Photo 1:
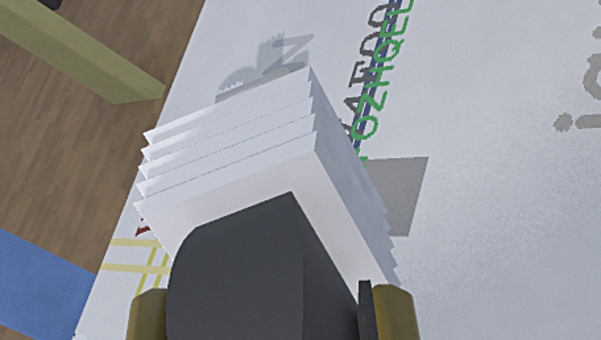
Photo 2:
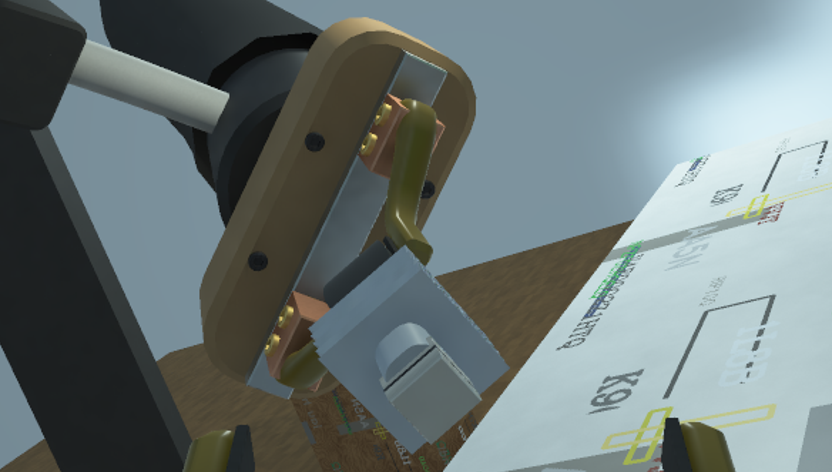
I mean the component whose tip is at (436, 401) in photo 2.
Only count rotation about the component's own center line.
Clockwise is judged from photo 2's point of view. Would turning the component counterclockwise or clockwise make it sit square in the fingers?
Counterclockwise
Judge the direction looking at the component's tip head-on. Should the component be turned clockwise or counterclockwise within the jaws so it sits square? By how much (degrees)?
Counterclockwise, 25°
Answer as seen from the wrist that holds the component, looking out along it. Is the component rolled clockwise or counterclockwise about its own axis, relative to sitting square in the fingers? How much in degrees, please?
Counterclockwise, 25°
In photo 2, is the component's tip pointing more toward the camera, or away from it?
Toward
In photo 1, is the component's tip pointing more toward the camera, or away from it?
Away
